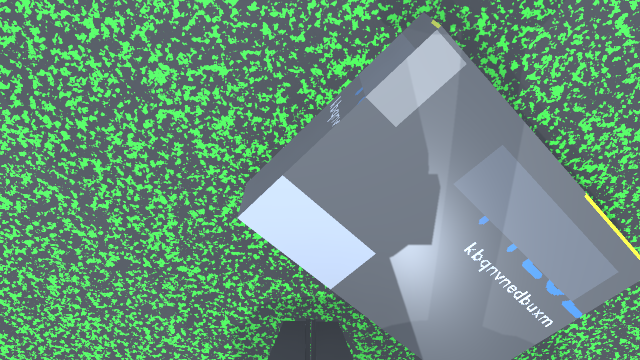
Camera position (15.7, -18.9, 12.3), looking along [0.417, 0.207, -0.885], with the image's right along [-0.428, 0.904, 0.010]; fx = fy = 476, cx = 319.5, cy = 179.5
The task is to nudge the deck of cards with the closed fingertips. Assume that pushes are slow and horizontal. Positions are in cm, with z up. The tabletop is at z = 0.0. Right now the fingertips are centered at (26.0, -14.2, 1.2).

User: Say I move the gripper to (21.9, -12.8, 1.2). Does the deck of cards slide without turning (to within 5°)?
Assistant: Yes
